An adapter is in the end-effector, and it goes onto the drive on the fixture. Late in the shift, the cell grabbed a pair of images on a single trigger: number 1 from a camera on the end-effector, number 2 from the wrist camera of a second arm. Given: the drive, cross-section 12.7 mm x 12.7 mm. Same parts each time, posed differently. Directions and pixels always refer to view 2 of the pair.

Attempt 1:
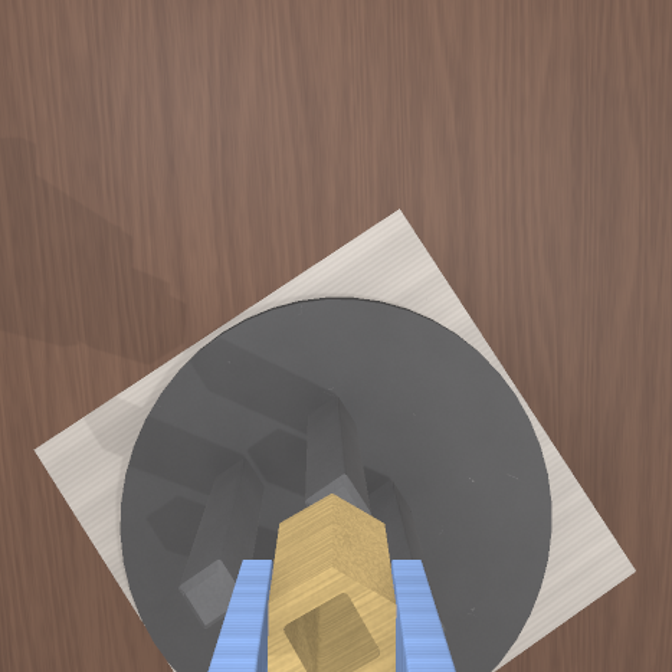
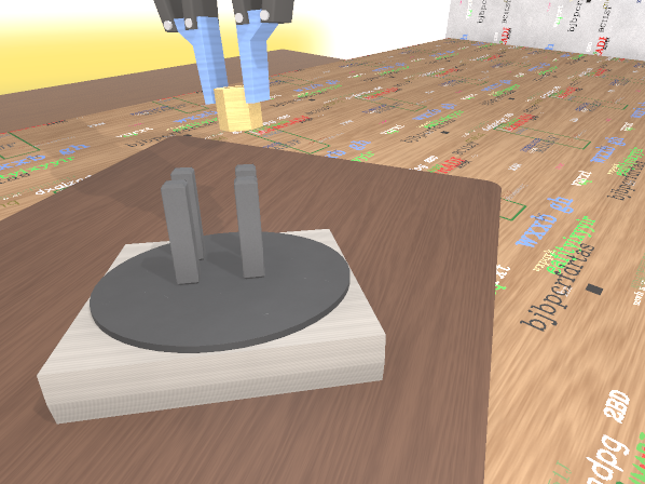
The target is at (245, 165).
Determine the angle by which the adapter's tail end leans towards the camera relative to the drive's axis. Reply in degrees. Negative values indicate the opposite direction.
+1

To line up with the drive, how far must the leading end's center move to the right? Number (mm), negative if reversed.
0

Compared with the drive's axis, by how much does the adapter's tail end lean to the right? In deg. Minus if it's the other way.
-3
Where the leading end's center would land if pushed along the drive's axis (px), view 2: (245, 164)

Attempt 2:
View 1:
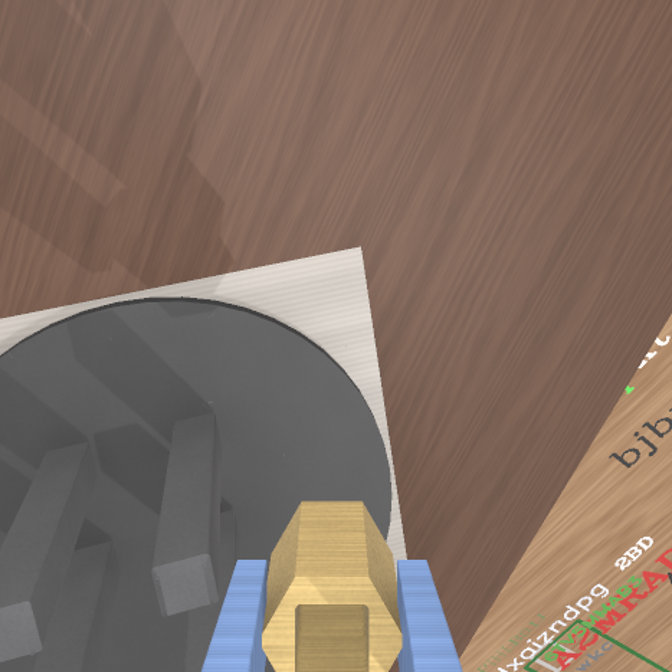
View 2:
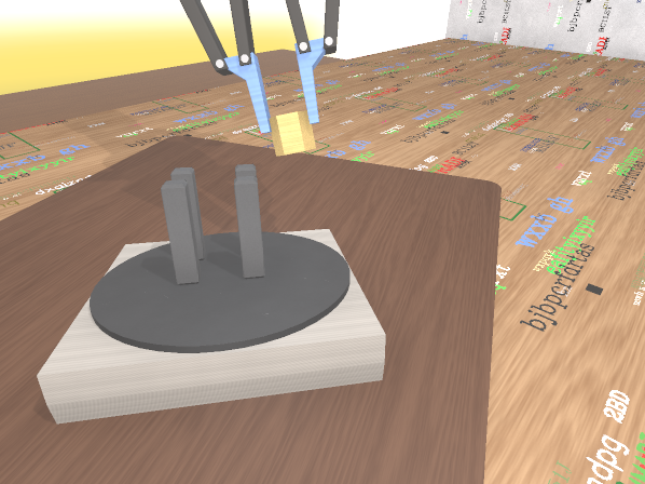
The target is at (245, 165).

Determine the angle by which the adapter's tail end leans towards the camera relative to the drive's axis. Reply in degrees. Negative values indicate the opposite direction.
-9

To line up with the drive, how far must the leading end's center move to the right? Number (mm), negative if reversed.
-32

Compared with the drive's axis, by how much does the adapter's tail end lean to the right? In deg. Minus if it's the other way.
-9
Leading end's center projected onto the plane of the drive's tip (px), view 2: (296, 161)

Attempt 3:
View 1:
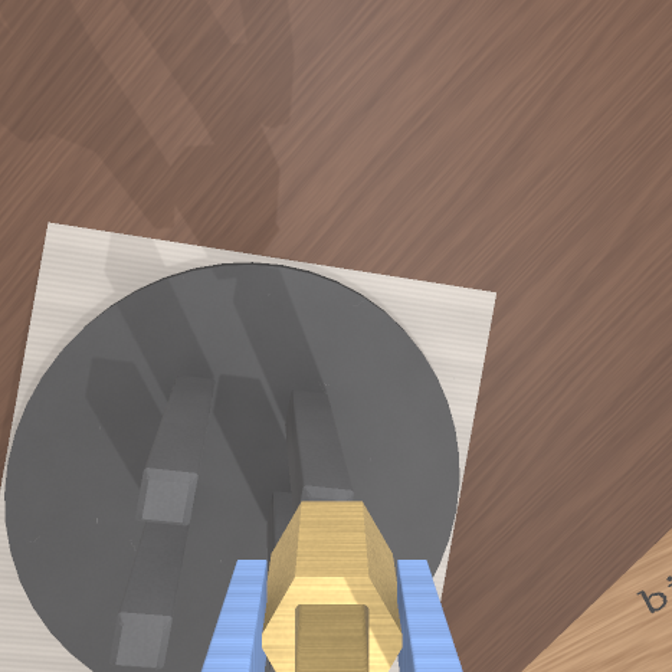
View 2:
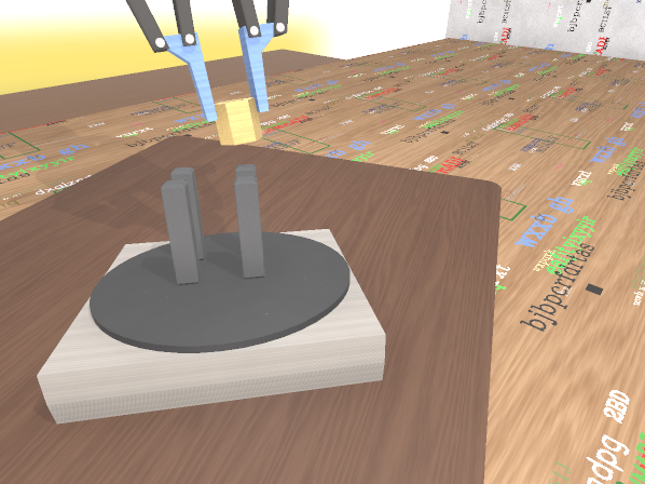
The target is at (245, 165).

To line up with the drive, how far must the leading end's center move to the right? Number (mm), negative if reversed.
0

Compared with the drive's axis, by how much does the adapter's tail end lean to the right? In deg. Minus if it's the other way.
-7
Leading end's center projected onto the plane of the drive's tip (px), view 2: (244, 165)

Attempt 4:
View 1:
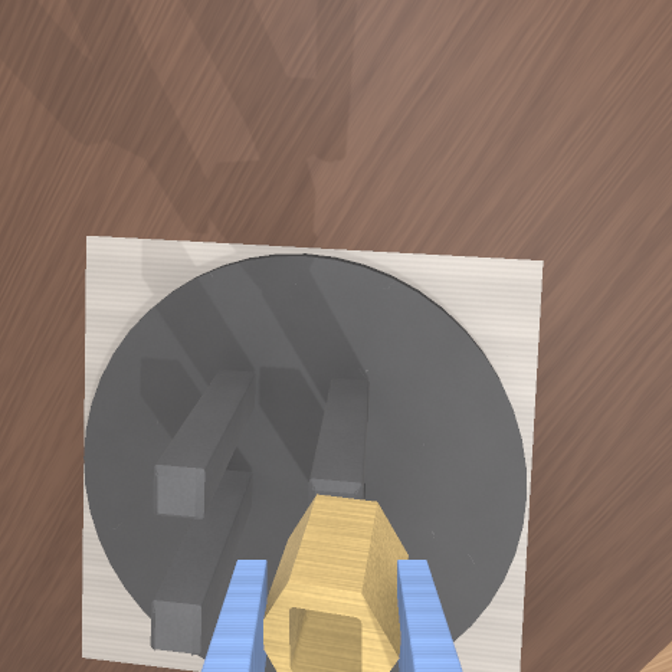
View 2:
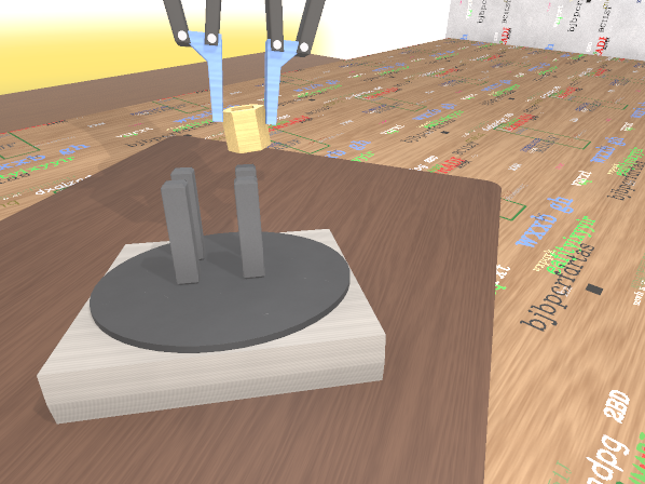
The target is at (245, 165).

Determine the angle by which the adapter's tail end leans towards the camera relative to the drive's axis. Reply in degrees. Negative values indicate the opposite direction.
+4

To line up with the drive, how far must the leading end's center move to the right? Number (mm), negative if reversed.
-4

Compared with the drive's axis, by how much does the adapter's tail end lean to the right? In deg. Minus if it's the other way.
-6
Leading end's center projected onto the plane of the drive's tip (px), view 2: (251, 165)
